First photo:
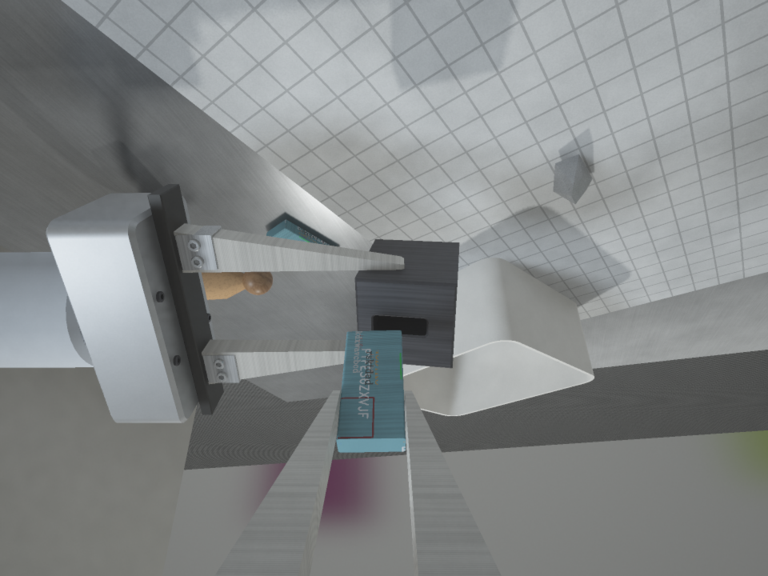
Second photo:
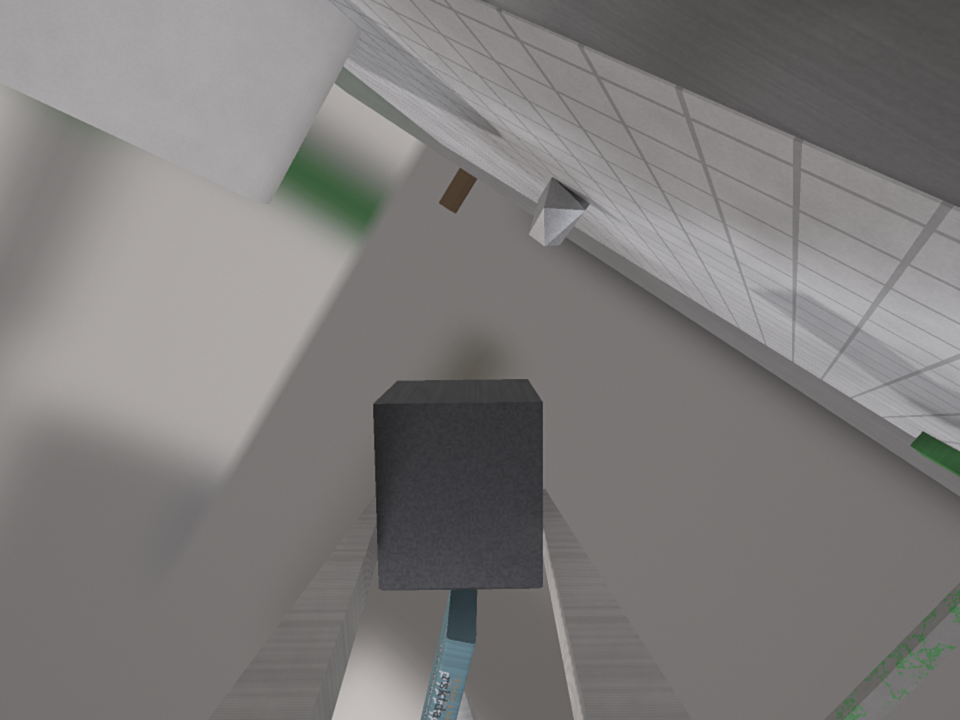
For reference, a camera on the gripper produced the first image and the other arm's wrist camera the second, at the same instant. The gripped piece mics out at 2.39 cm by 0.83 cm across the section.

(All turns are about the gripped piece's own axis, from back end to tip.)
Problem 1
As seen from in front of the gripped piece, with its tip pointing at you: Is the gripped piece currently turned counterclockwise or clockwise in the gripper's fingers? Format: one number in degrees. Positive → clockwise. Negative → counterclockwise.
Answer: +2
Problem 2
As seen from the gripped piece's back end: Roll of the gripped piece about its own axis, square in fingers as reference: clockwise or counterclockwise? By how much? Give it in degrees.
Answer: 2 degrees counterclockwise
